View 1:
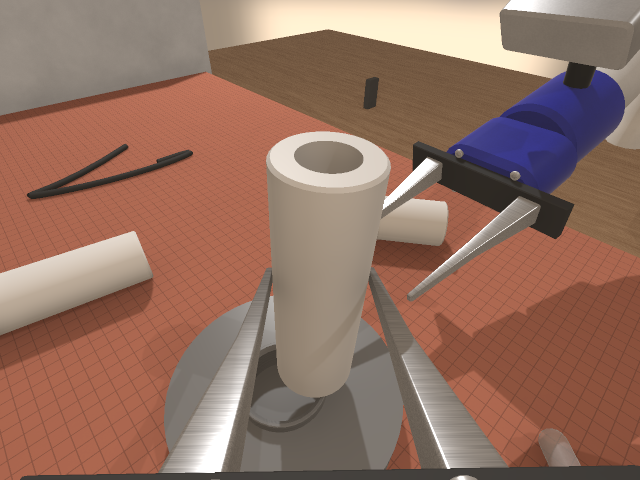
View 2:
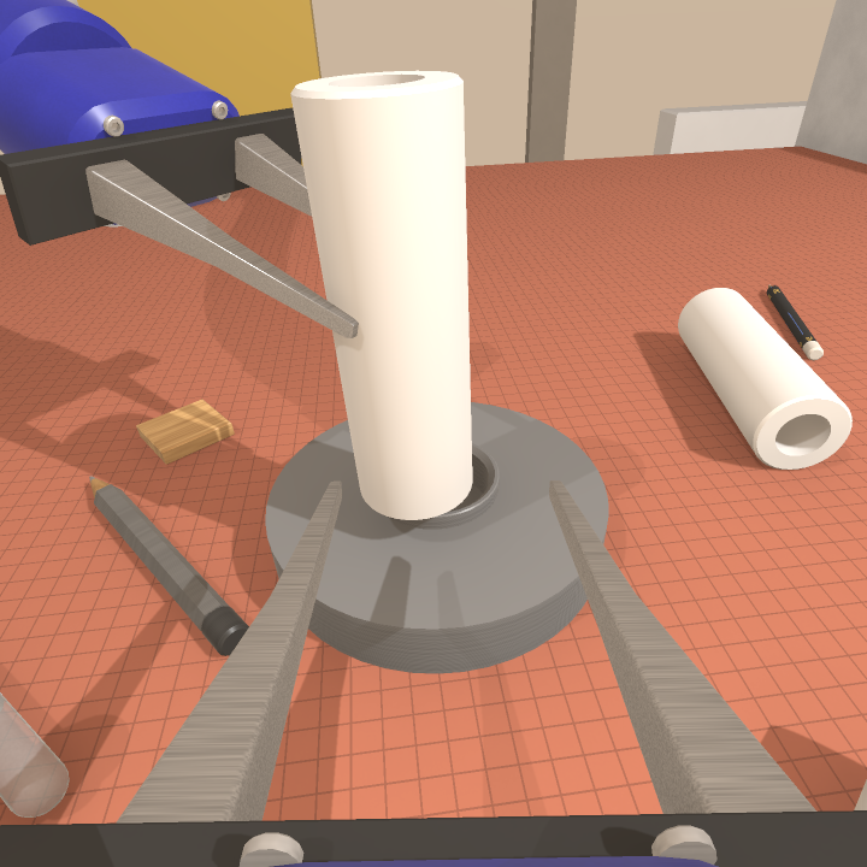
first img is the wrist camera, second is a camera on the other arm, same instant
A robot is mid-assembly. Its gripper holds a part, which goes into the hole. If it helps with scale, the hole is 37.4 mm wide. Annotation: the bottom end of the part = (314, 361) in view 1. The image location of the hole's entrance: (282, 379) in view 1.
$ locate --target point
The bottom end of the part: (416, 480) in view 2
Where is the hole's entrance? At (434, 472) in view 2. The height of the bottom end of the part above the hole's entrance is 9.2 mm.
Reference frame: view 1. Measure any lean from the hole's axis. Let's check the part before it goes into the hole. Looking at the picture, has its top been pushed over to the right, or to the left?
Right
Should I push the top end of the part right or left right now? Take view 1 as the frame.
Left
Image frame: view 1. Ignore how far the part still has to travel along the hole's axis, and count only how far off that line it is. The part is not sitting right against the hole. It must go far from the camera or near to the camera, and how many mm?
Near to the camera, by 3 mm.
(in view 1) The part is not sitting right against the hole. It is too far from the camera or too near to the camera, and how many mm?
Too far from the camera, by 3 mm.
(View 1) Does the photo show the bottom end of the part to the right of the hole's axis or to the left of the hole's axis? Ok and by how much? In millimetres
Right, 16 mm
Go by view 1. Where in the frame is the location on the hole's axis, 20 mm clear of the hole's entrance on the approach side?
(280, 357)
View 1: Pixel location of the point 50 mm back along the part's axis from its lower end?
(319, 292)
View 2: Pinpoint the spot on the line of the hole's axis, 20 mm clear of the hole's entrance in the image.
(432, 424)
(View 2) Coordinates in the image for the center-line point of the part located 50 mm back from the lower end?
(402, 337)
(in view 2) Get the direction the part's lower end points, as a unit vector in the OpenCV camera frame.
[0.05, 0.80, 0.60]
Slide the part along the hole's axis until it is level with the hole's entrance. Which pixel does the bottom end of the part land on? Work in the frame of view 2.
(417, 502)
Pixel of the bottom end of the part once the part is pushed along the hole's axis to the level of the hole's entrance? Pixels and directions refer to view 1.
(313, 371)
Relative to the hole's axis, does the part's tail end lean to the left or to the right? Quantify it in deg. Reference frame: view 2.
Left, 1°
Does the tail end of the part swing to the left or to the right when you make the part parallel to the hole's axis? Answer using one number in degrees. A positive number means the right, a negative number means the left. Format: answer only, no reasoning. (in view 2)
1
